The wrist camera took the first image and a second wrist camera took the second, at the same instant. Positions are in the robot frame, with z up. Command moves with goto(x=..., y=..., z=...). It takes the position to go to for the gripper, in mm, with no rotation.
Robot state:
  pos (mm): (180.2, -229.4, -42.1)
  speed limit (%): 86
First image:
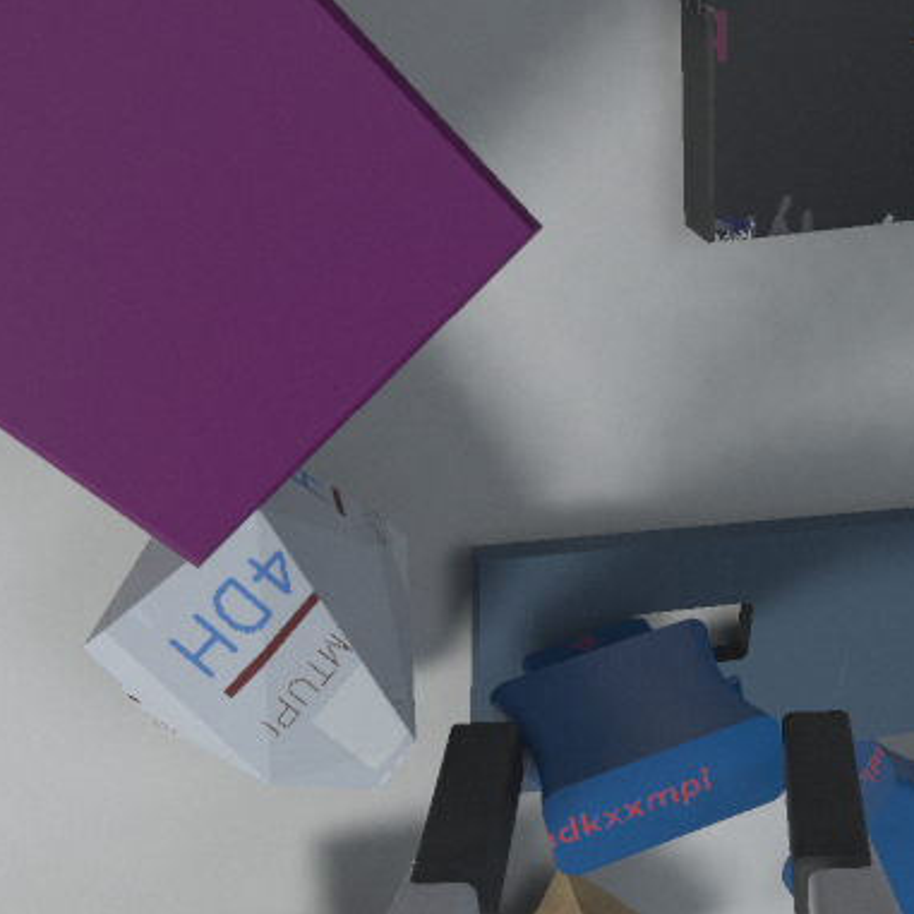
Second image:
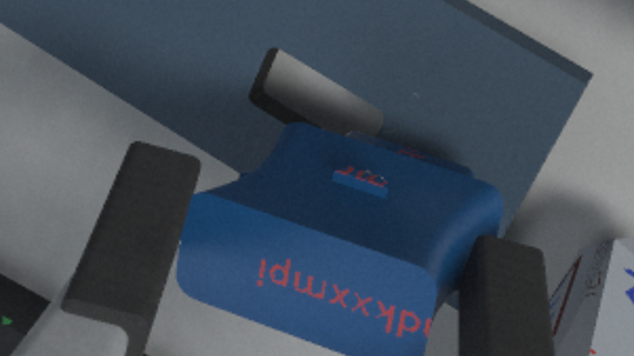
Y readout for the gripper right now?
-229.4
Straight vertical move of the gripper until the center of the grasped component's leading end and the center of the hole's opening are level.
goto(x=180.2, y=-229.4, z=-44.9)
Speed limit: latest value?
86%
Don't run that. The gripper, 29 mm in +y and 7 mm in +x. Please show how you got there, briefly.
Now at (180.2, -229.4, -42.1)
Move by (7.0, 29.0, 0.0)
x: 180.2 + 7.0 = 187.2
y: -229.4 + 29.0 = -200.4
z: -42.1 + 0.0 = -42.1
Final answer: goto(x=187.2, y=-200.4, z=-42.1)
